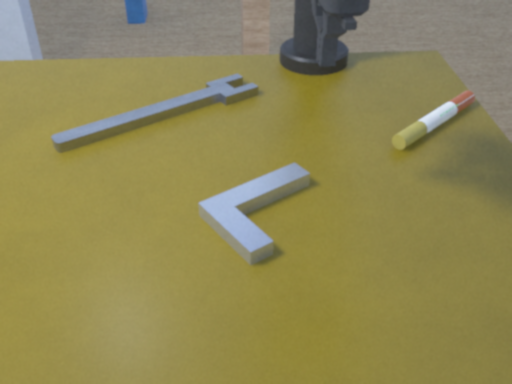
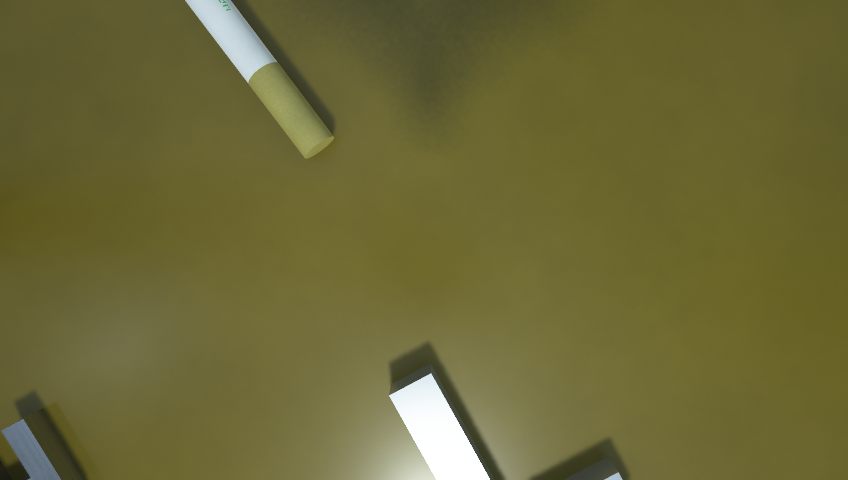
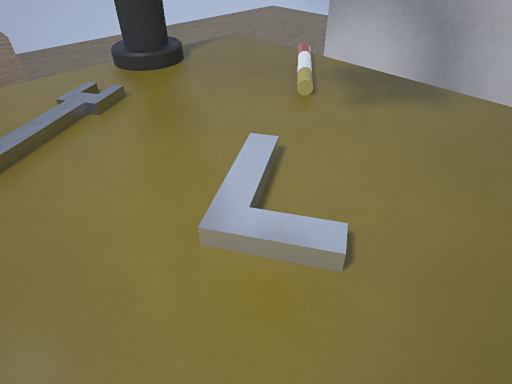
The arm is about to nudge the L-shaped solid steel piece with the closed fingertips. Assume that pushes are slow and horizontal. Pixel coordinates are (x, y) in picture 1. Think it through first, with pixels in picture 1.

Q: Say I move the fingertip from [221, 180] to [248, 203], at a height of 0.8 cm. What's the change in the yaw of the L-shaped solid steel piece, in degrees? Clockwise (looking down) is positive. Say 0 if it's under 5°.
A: Center of mass: [251, 206]
The line of the push goes through the center of mass.
That leaves almost no lever to turn it.
Answer: 0
